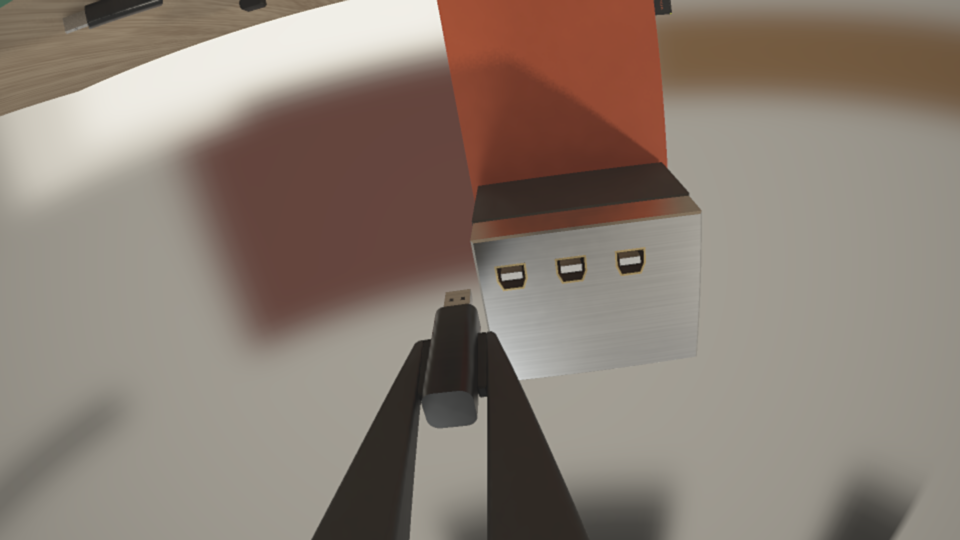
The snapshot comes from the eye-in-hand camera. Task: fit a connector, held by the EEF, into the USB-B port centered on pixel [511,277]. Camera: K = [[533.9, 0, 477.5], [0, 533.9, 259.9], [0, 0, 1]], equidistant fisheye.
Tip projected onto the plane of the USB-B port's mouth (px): (460, 299)
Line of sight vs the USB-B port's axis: 29°
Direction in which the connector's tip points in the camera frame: [0.02, -0.44, 0.90]
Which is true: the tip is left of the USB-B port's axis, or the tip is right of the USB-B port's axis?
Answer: Left
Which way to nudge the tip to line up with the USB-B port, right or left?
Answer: Right
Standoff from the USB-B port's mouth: 0.3 mm
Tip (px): (460, 299)
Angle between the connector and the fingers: 6°
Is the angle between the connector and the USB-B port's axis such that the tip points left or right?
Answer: Left
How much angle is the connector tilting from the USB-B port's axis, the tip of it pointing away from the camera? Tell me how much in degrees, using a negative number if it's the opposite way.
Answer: 1
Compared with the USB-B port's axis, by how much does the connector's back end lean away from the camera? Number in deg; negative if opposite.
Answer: -1
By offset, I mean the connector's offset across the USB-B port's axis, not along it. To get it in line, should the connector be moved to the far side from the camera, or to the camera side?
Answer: To the camera side, 9.6 mm.
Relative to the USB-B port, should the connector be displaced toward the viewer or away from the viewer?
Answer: Toward the viewer
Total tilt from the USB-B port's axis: 2°
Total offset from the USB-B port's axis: 18.1 mm
